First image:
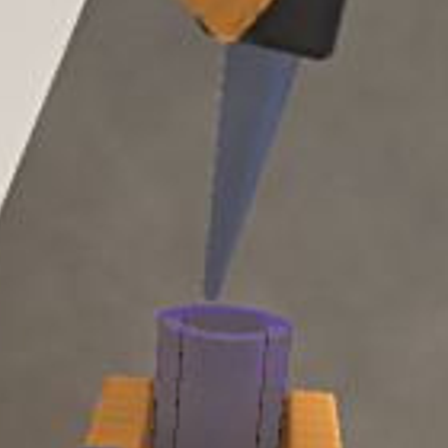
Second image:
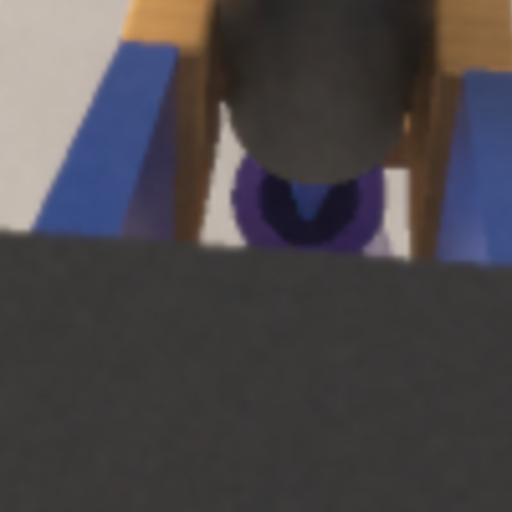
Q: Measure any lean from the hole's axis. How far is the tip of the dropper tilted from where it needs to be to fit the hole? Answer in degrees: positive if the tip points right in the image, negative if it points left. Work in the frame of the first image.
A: -8°

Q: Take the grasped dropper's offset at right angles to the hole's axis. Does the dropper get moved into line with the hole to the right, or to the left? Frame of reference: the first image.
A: right

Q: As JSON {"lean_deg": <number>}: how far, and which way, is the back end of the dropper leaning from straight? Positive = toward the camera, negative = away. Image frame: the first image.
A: {"lean_deg": 3}

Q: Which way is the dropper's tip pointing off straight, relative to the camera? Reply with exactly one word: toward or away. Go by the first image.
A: away
